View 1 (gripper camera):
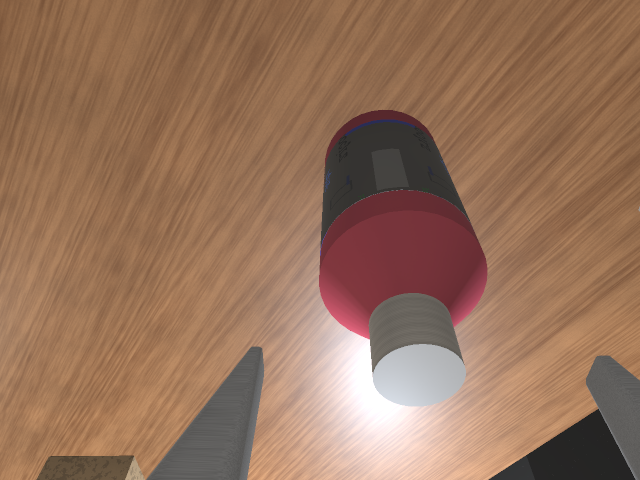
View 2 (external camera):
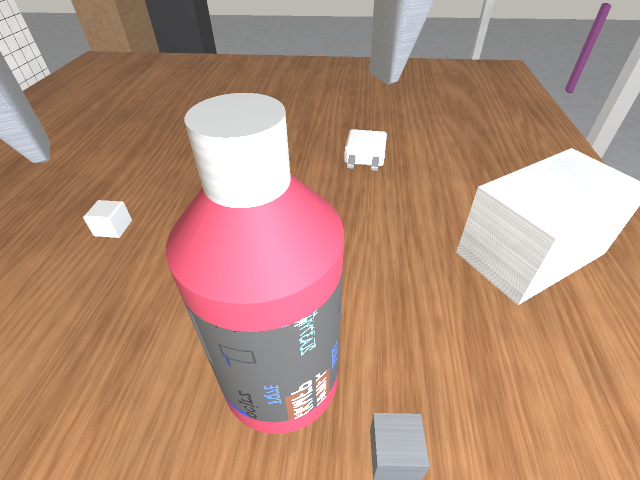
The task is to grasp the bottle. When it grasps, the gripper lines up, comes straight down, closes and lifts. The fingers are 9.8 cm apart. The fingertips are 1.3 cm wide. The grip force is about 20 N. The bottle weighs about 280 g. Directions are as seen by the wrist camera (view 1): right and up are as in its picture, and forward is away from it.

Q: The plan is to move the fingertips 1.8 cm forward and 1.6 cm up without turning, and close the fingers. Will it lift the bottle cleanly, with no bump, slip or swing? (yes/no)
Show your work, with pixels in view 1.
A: Open fingertips: [271, 299] and [561, 306]
Their height above the table: 12.7 cm
Way in: clear.
The fingers overlap it by 2.5 cm from their tips.
Width at the pads: 2.8 cm
Once gripped, the pads press on it about 25° from head-on.
Weight: about 280 g
Center of mass: [391, 222], 0.8 cm horizontally from the middle of where it's gripped
The pads can hold that.
Answer: yes
